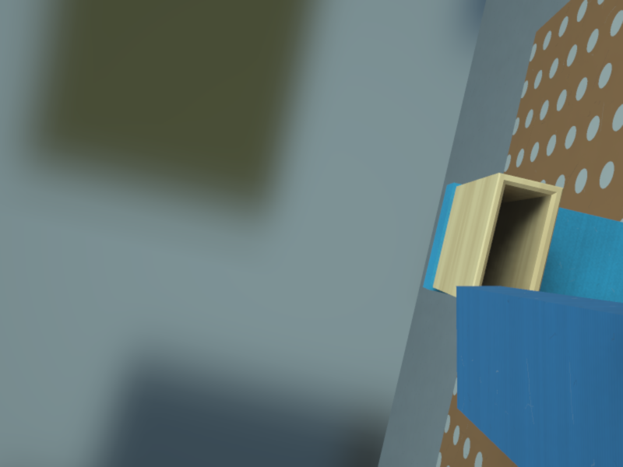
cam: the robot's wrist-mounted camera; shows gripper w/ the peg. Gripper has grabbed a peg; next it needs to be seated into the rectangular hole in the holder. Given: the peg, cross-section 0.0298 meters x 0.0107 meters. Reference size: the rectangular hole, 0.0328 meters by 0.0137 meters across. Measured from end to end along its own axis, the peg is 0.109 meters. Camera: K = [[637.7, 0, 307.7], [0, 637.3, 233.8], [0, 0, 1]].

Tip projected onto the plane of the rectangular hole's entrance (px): [454, 330]

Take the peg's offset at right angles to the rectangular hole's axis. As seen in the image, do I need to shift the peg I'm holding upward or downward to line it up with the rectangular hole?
upward
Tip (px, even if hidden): [477, 346]
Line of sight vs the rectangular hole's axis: 18°
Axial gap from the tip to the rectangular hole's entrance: 25.0 mm
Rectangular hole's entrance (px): [516, 245]

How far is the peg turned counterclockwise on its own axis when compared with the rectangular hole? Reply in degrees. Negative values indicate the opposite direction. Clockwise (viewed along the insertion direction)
13
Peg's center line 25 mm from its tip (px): [510, 362]
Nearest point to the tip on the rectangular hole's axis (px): [549, 246]
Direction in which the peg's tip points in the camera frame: [-0.01, 0.04, 1.00]

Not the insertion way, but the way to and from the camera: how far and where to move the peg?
9.9 mm farther from the camera

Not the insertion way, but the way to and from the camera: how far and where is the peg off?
9.9 mm too close to the camera
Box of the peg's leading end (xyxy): [458, 288, 497, 404]

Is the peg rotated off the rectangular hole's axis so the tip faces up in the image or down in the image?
Down

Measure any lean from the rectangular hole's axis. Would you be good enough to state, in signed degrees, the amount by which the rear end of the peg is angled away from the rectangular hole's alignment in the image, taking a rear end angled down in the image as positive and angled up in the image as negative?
-2°
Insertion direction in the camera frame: [0.00, 0.00, 1.00]
